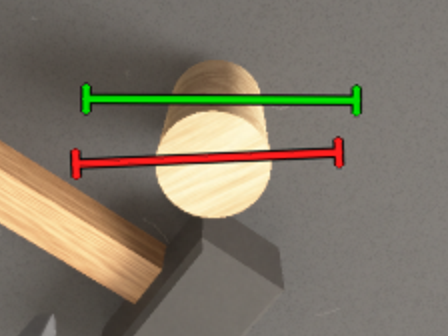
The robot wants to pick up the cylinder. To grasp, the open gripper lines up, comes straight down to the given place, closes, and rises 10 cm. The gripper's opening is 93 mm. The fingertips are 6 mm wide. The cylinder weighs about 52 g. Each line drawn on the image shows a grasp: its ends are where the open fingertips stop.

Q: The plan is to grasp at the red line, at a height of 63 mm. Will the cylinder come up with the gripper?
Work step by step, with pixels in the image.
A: Open fingertips: (75, 163) and (338, 152)
Way in: clear.
The fingers overlap it by 8 mm from their tips.
Width at the pads: 39 mm
Once gripped, the pads press on it head-on.
Weight: about 52 g
Center of mass: (215, 131), 1 mm horizontally from the middle of where it's gripped
The pads can hold that.
Answer: Yes
